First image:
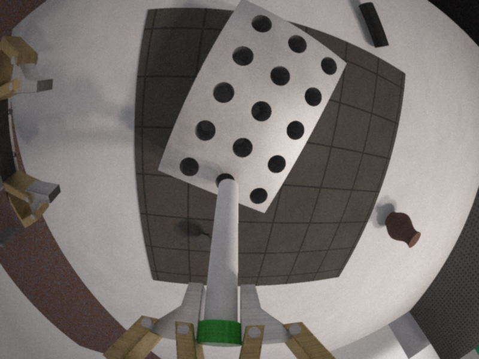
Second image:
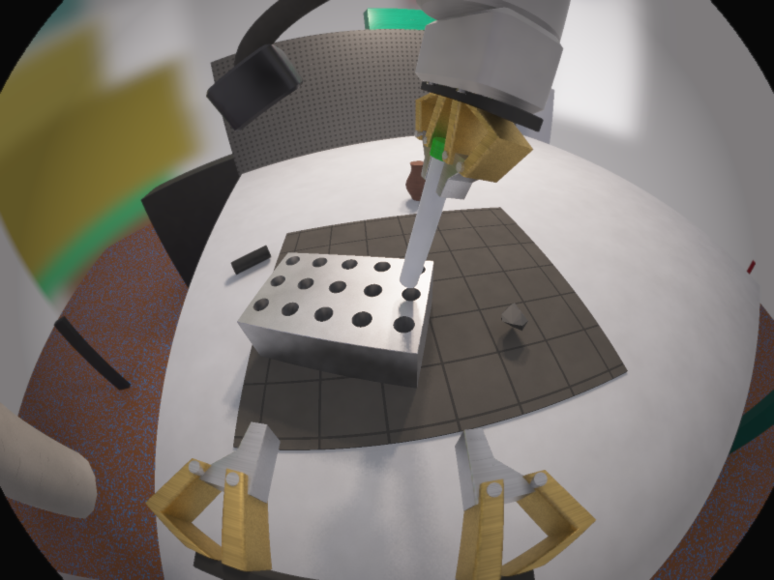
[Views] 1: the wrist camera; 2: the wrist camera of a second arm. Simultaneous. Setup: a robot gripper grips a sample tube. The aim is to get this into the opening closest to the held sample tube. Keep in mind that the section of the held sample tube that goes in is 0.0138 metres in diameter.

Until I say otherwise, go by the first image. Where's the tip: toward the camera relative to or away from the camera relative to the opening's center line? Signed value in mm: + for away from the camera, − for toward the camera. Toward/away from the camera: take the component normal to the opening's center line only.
-1.2
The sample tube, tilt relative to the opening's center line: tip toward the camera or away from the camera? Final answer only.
toward
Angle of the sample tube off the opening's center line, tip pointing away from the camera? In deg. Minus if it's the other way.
-13
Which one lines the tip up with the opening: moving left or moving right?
left
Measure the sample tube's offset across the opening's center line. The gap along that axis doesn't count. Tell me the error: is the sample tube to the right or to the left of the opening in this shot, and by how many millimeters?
To the right, 2.2 millimeters
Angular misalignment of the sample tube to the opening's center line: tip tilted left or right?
right
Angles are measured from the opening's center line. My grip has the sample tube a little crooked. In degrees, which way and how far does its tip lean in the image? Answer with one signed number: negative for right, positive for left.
-6°
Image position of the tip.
(228, 186)
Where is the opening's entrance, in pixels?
(225, 182)
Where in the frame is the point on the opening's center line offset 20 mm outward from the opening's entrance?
(226, 193)
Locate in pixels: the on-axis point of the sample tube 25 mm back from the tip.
(226, 211)
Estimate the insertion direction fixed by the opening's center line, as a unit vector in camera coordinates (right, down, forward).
[-0.10, -0.38, 0.92]
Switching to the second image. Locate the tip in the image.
(408, 282)
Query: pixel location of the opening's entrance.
(411, 294)
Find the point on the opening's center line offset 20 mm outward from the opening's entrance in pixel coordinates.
(410, 273)
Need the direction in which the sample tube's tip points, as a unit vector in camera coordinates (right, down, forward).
[-0.17, 0.70, 0.70]
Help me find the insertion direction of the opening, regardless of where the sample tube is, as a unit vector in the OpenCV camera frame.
[0.08, 0.73, 0.68]
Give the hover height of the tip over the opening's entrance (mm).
10.4
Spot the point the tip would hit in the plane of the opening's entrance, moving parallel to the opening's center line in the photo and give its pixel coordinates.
(408, 292)
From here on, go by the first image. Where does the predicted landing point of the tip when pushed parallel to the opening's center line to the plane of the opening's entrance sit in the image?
(227, 180)
